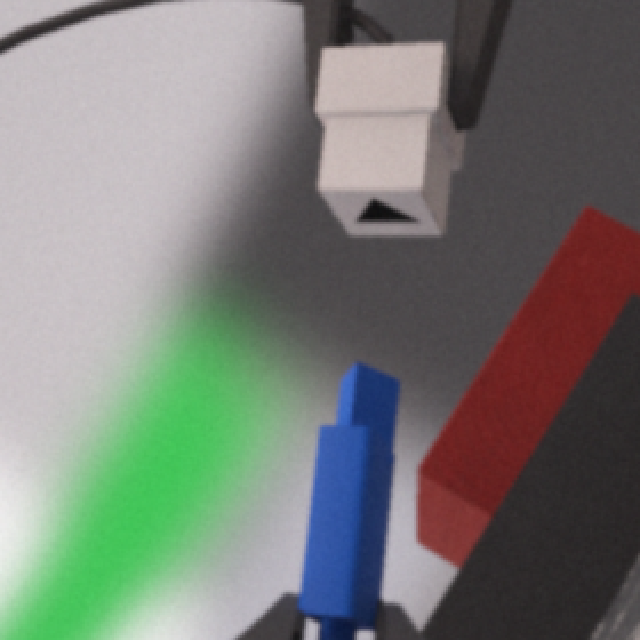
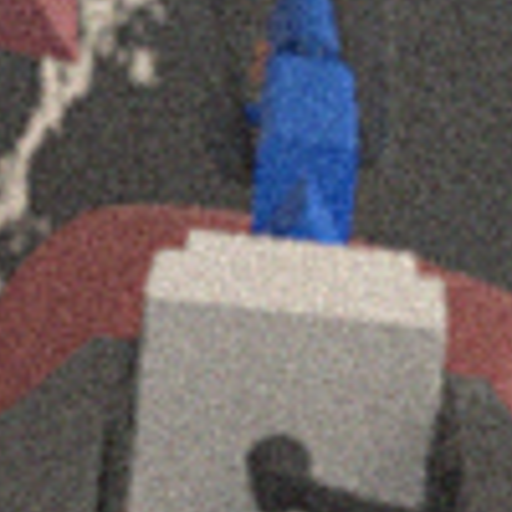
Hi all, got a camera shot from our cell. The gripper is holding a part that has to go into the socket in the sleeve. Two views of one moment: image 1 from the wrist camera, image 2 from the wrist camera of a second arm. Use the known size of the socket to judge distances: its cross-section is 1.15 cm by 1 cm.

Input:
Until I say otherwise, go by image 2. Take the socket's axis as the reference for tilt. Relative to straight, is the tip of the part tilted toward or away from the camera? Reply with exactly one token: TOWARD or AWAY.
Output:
AWAY
